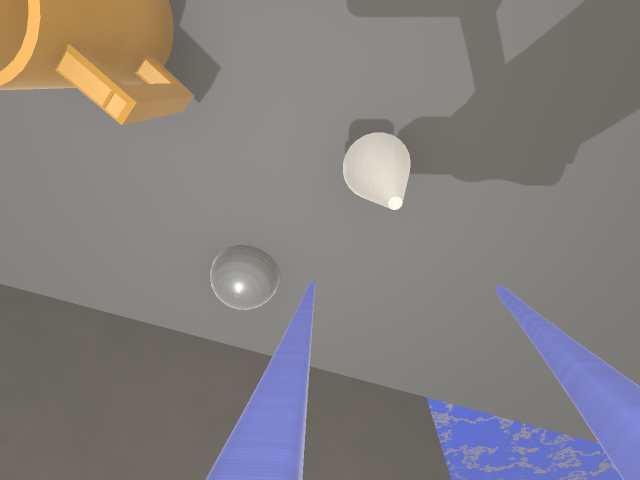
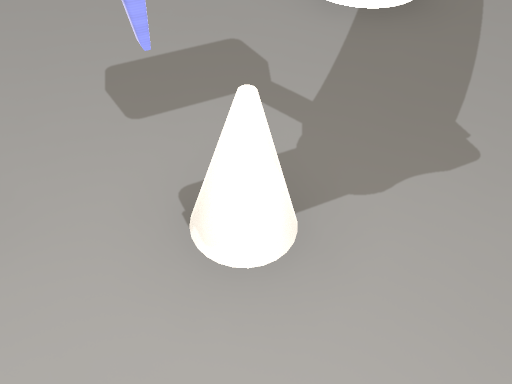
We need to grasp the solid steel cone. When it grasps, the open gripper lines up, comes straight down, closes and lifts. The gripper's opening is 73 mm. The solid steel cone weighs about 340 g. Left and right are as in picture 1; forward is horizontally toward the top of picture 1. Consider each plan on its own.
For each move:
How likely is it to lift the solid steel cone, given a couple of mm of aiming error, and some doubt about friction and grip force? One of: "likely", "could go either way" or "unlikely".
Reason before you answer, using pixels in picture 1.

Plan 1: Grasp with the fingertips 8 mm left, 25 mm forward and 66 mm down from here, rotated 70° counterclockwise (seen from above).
Open fingertips: (346, 234) and (402, 113)
Their height above the table: 41 mm
Way in: clear.
The fingers overlap it by 14 mm from their tips.
They only catch its edge, so the first finger pushes it aside.
Answer: unlikely

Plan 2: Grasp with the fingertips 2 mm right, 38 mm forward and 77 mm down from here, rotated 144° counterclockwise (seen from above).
Open fingertips: (337, 111) and (434, 189)
Their height above the table: 30 mm
Way in: clear.
The fingers overlap it by 8 mm from their tips.
They only catch its edge, so the first finger pushes it aside.
Answer: unlikely
